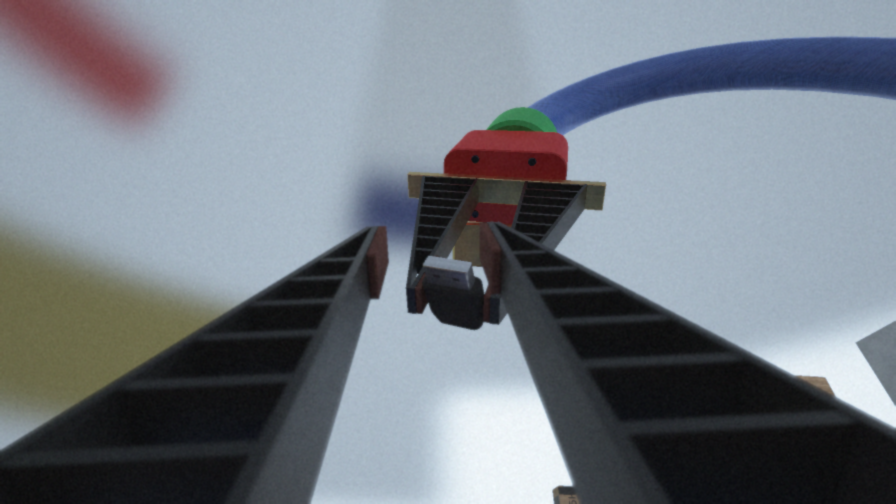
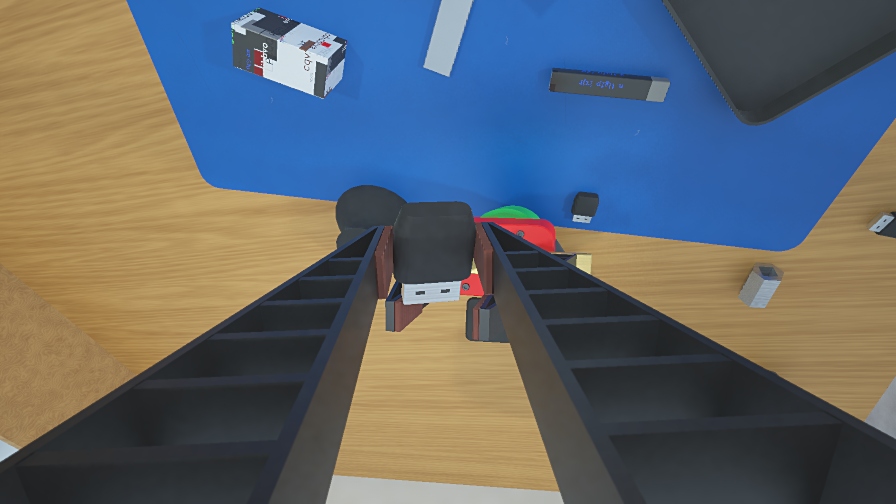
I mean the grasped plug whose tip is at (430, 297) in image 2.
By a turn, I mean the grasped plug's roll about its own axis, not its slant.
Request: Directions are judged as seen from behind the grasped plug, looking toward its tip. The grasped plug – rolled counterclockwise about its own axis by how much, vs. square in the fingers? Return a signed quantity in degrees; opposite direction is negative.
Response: +10

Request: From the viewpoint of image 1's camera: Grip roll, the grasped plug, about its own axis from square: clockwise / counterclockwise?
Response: Clockwise

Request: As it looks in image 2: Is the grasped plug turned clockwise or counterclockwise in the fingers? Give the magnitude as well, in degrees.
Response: Counterclockwise, 10°

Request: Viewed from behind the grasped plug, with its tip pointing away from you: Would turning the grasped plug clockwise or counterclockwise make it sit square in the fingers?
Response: Clockwise
